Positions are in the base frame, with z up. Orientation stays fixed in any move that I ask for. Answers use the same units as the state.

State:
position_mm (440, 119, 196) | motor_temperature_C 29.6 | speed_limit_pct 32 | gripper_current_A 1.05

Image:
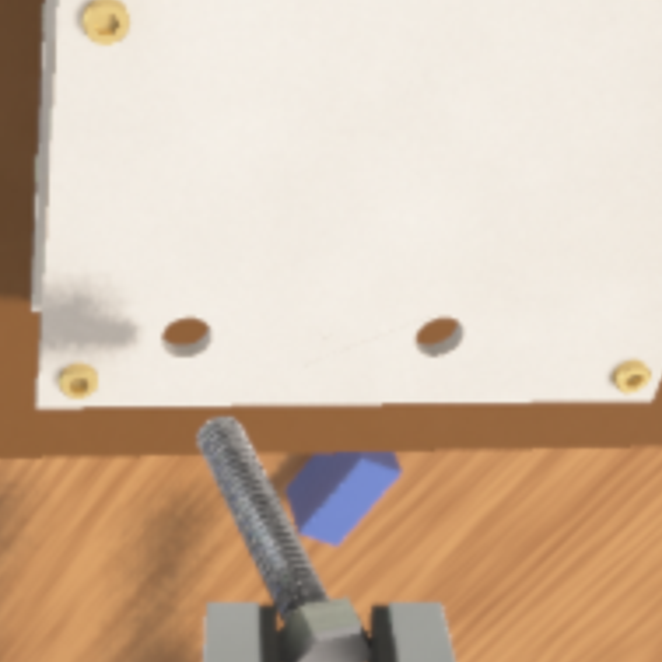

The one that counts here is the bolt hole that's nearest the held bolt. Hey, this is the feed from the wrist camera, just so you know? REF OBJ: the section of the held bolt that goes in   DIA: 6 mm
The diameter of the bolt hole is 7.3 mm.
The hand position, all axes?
(440, 119, 196)

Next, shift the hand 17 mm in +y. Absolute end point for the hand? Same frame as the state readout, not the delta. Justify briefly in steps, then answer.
Now at (440, 119, 196)
Move by (0, 17, 0)
x: 440 + 0 = 440
y: 119 + 17 = 136
z: 196 + 0 = 196
Final answer: (440, 136, 196)

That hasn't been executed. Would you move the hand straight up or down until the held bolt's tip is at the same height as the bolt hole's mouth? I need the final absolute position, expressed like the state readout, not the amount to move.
(440, 119, 177)
